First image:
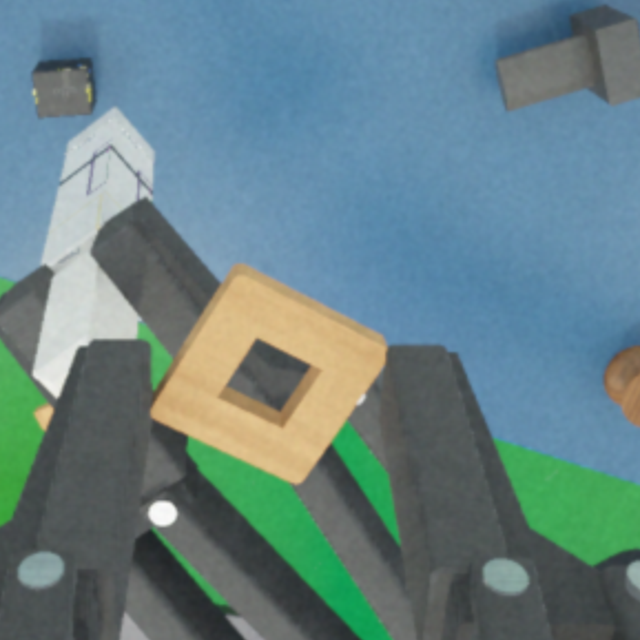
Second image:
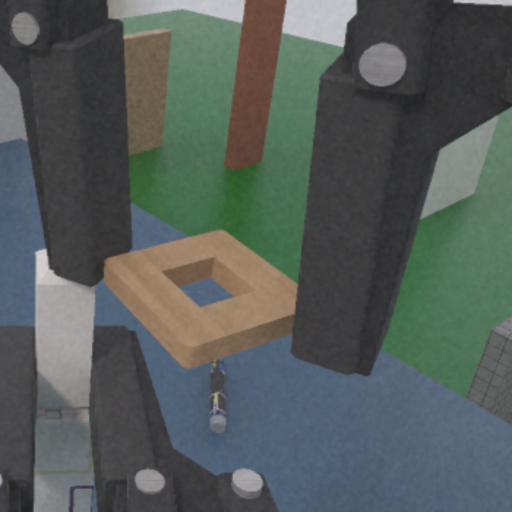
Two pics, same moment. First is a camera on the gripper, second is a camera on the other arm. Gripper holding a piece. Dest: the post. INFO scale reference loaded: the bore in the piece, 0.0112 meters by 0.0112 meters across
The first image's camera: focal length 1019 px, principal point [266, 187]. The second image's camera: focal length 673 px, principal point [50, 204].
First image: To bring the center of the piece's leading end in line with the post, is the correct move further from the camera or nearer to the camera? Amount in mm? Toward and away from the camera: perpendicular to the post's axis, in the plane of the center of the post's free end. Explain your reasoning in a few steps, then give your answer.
The first image: leading end at [267, 368], post at [83, 385]
The second image: leading end at [204, 302], post at [65, 258]
Let g be the gap along the axis, d the offset away from the first image's camera, and s the offset to the right in the first image
s ≈ 27.1 mm
In the first image it looks -4.7 mm out along the axis: 0.54 g + 0.83 d - 0.14 s = -4.7
In the second image it looks -6.7 mm out along the axis: 0.82 g - 0.48 d - 0.3 s = -6.7
Solving: g = 0.8 mm, d = -1.6 mm
So: Further, 1.6 mm
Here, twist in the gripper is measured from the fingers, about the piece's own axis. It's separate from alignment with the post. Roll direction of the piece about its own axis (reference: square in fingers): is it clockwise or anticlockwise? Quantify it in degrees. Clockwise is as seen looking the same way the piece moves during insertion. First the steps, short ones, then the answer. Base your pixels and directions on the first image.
Across its leading end, its midline runs from [191, 330] to [340, 404]
Square in the fingers, that would run from [179, 369] to [354, 366]
So it's rolled about 29° clockwise
So: Clockwise, 29 degrees
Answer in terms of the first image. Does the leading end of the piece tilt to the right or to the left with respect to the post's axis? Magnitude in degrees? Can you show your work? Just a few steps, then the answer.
Leading end at [267, 368]
10 mm back along its center line: [273, 404]
If it were straight, that would be at [275, 406]
The difference has a component of 1.8 px to the left
At about 7.16 px/mm, that's 1.8 / 7.16 = 0.3 mm
Its tail end leans asin(0.3 / 10) = 2° that way, so its leading end points to the right
So: Right, 2 degrees
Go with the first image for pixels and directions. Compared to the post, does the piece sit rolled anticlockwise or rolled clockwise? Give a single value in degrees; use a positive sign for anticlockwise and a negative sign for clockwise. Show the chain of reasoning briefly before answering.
Across its leading end, its midline runs from [191, 330] to [340, 404]
Matched to the post, that would run from [214, 306] to [318, 426]
So it's rolled about 22° anticlockwise
So: +22
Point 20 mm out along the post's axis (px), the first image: [73, 470]
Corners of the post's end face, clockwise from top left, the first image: [51, 382], [86, 357], [115, 387], [81, 412]
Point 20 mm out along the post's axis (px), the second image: [67, 163]
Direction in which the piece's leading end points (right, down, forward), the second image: [-0.01, 0.88, 0.47]
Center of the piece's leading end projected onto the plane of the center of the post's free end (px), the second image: [203, 306]
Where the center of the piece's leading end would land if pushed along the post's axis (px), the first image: [267, 365]
